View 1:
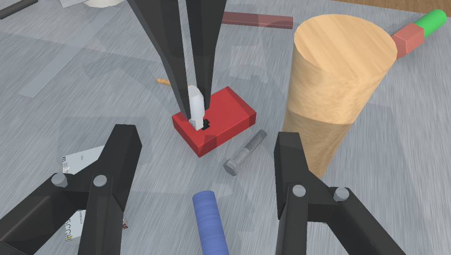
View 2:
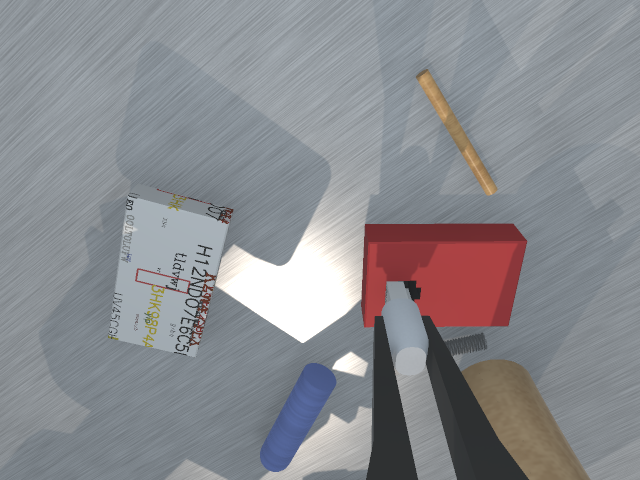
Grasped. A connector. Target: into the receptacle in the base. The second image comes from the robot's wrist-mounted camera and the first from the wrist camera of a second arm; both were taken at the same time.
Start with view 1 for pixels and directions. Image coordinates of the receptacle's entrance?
(202, 123)

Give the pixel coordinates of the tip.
(196, 124)

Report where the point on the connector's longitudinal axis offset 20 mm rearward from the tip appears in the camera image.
(194, 108)

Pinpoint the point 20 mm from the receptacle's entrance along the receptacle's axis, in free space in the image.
(200, 108)

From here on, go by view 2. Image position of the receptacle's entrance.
(406, 293)

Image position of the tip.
(393, 293)

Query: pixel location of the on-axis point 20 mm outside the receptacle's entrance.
(414, 324)

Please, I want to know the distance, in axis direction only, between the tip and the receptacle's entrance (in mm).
2

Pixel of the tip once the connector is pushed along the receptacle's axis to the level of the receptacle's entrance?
(393, 290)

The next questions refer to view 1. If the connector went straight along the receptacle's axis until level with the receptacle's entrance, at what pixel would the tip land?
(196, 125)

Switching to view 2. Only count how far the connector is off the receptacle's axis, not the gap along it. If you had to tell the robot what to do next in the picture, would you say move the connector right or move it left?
I'd say move it right.

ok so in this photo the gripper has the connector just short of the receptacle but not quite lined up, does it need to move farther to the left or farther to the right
farther to the right
